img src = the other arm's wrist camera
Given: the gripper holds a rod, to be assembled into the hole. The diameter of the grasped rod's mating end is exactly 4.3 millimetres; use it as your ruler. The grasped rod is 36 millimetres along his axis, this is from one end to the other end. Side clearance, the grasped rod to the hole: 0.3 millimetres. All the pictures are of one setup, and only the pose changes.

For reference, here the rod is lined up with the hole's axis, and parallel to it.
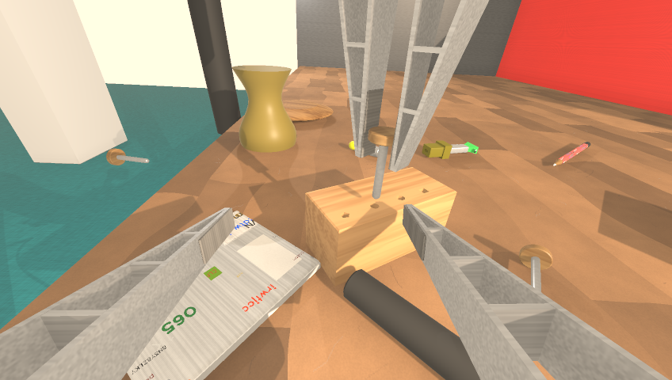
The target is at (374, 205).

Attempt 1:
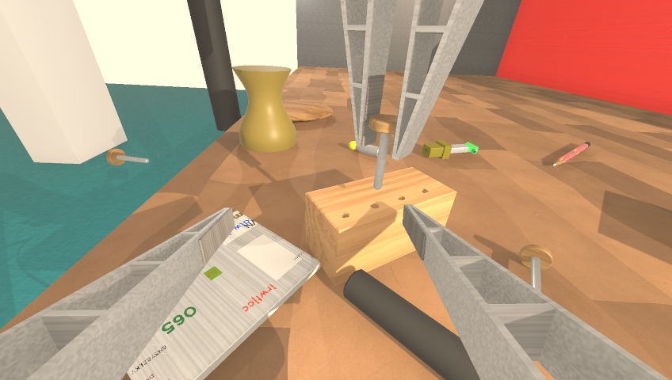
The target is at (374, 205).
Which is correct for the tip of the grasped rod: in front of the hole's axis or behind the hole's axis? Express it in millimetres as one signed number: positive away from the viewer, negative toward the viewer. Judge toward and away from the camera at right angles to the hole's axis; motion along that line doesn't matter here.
0

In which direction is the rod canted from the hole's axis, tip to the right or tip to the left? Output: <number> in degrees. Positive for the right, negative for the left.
0

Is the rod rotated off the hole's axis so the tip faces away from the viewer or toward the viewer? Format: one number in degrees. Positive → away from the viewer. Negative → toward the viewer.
0

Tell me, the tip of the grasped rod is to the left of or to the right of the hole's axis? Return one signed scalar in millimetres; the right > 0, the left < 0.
0

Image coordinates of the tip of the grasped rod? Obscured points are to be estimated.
(377, 189)

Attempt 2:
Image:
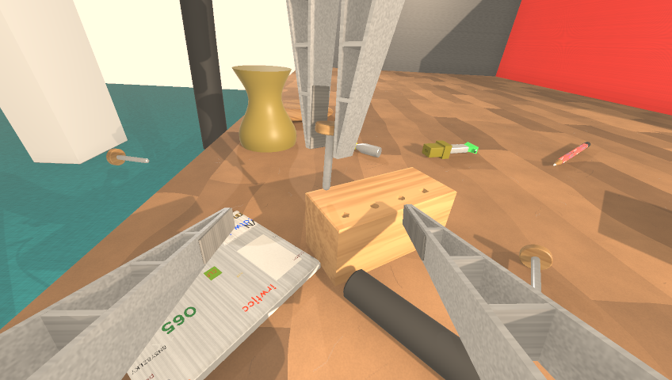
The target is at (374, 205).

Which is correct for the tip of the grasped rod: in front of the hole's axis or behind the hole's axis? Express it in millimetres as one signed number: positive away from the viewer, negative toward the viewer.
6

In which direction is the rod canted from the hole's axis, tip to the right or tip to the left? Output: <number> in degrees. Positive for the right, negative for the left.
-2

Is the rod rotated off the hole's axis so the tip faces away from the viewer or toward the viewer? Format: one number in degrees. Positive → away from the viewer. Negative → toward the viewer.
-7

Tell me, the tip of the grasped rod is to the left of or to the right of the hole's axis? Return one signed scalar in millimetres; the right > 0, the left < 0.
-27

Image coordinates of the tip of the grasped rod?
(326, 189)

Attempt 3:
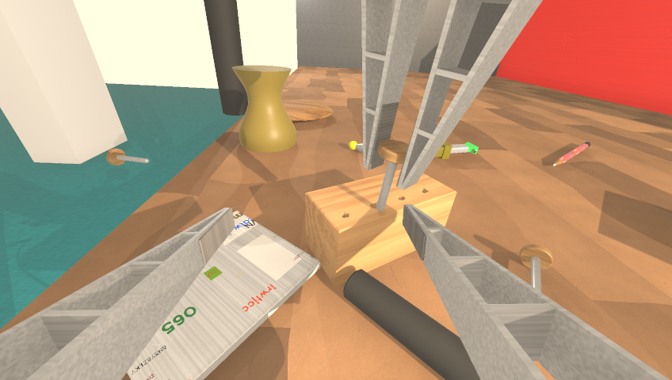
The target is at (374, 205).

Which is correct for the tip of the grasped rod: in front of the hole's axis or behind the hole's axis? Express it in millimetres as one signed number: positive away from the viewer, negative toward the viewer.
-4

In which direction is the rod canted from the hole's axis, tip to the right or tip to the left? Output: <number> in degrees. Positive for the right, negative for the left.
-5

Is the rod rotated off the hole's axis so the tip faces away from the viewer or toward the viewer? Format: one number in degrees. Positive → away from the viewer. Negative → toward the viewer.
3

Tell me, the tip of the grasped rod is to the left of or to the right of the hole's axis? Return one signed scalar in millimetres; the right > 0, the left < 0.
3

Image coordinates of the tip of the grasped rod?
(379, 210)

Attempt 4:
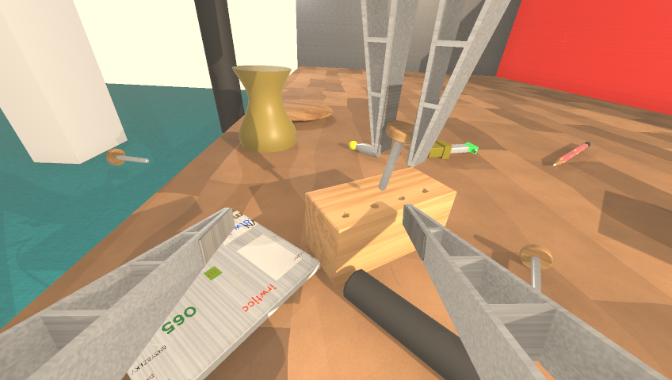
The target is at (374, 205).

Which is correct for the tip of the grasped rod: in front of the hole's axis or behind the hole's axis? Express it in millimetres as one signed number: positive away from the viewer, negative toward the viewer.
6

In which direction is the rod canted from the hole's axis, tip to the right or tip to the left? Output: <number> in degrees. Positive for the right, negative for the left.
-9

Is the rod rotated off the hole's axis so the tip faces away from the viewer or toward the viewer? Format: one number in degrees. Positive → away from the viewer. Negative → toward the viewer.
5

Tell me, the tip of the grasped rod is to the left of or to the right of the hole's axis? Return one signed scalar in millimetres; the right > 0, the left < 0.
2

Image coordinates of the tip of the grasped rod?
(381, 189)

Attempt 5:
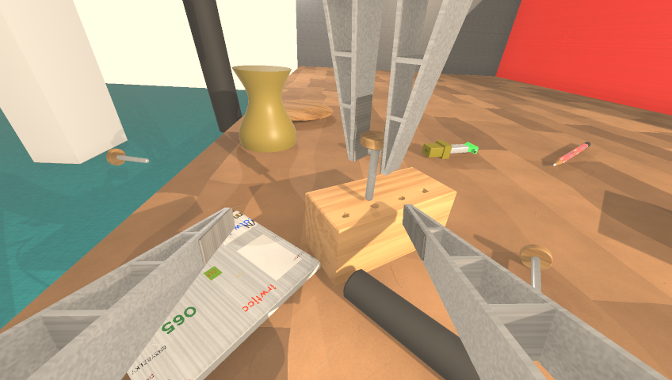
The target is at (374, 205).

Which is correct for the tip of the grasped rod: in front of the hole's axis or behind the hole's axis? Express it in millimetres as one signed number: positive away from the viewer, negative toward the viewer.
2

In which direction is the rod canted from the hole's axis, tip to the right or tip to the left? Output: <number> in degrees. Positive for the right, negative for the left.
0

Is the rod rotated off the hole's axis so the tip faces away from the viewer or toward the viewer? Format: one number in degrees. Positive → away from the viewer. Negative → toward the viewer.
0

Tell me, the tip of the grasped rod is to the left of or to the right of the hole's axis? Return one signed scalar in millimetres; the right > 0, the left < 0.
-4

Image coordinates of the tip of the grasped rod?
(368, 200)

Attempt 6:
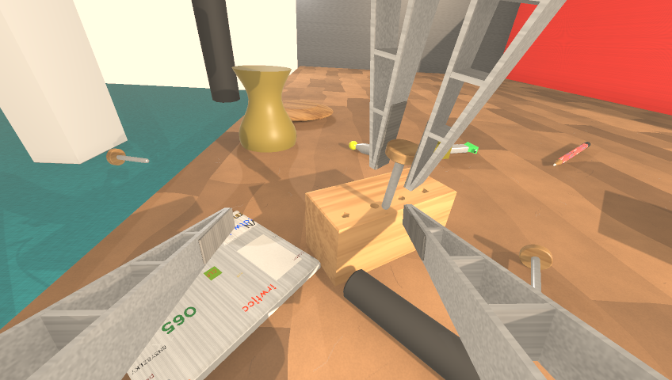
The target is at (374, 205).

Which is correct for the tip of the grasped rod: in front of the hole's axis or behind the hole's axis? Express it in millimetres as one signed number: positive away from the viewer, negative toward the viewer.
-2

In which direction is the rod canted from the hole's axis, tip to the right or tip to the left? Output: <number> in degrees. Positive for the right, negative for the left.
-6

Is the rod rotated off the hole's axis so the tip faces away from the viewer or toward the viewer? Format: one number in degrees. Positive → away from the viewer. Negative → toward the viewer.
6

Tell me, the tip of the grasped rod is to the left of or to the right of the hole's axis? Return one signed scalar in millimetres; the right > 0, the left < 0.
5

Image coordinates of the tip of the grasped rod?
(384, 208)
